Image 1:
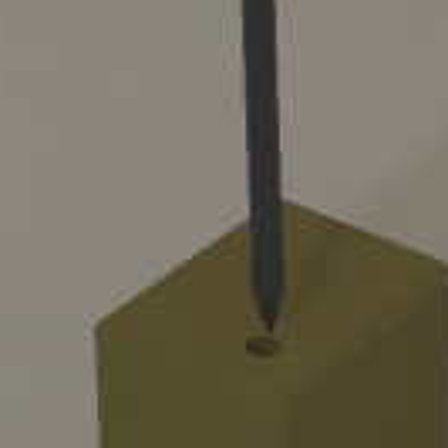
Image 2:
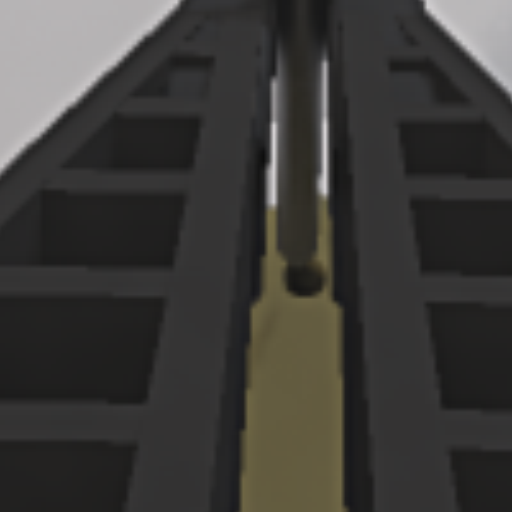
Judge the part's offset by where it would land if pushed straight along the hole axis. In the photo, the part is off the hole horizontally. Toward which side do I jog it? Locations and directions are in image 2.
The right side

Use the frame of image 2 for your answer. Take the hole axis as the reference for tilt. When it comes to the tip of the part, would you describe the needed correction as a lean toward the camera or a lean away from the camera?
Toward

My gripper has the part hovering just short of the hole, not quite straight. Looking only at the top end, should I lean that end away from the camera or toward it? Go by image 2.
Away from the camera.

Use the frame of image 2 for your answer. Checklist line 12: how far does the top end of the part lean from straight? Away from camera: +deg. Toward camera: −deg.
-6°
